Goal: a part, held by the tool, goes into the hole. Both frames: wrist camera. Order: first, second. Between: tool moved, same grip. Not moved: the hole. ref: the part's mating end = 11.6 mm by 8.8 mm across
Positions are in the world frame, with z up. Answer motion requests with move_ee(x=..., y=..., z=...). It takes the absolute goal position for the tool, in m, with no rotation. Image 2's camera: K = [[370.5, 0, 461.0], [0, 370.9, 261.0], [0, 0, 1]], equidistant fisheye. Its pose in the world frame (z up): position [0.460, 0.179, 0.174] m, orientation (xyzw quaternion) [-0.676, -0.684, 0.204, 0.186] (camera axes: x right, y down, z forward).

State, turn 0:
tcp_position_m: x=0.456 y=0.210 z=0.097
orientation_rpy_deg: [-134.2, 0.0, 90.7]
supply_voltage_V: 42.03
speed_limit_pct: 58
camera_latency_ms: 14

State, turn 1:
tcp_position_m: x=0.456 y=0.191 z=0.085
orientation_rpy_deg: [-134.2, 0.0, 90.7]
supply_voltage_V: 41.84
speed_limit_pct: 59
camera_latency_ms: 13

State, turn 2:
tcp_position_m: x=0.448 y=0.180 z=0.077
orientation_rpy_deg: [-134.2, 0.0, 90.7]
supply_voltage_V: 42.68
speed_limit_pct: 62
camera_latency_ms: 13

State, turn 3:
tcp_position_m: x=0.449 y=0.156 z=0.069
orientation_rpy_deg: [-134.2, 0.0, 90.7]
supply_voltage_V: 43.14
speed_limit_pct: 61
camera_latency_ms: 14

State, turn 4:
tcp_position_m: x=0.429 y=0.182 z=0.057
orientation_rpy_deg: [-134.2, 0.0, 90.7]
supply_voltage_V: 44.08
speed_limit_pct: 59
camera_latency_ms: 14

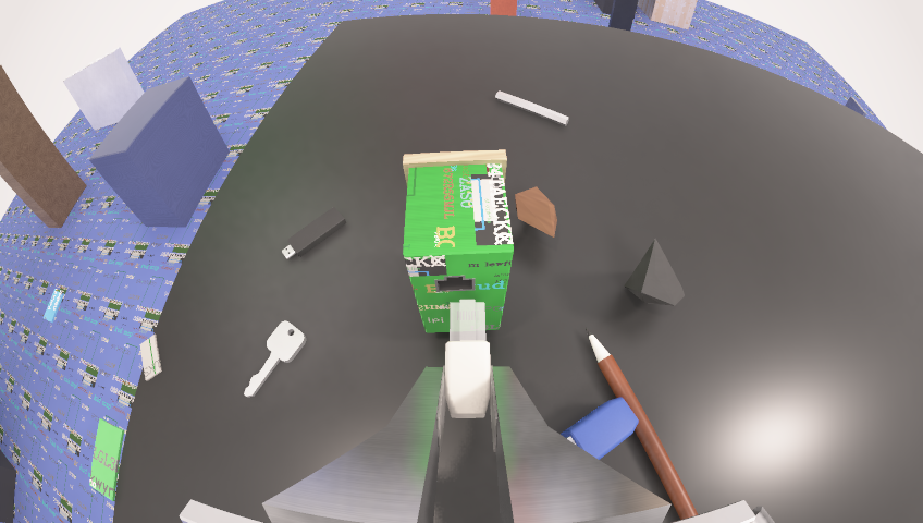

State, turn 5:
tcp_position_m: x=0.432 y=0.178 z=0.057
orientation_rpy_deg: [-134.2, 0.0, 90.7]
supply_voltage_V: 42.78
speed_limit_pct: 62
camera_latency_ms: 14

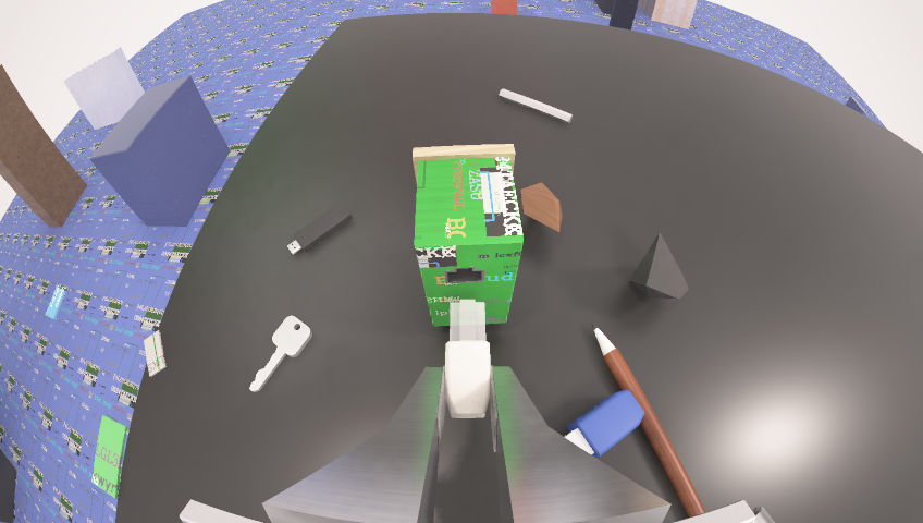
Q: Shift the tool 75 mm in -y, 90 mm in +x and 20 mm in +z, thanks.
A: move_ee(x=0.522, y=0.103, z=0.077)
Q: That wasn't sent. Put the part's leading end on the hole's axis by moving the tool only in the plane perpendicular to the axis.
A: move_ee(x=0.432, y=0.177, z=0.058)
